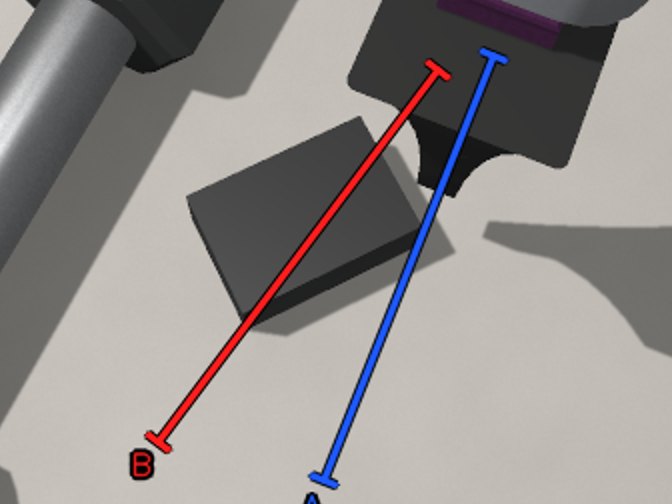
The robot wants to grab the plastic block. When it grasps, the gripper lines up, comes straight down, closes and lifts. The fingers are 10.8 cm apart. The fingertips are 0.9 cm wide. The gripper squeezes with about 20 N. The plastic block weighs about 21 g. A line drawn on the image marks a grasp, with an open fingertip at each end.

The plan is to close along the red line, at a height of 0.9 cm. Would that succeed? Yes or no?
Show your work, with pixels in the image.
Open fingertips: [158, 442] and [438, 70]
Way in: clear.
The fingers overlap it by 0.9 cm from their tips.
Width at the pads: 5.0 cm
Once gripped, the pads press on it about 15° from head-on.
Weight: about 21 g
Center of mass: [303, 222], 0.4 cm horizontally from the middle of where it's gripped
The pads can hold that.
Answer: Yes
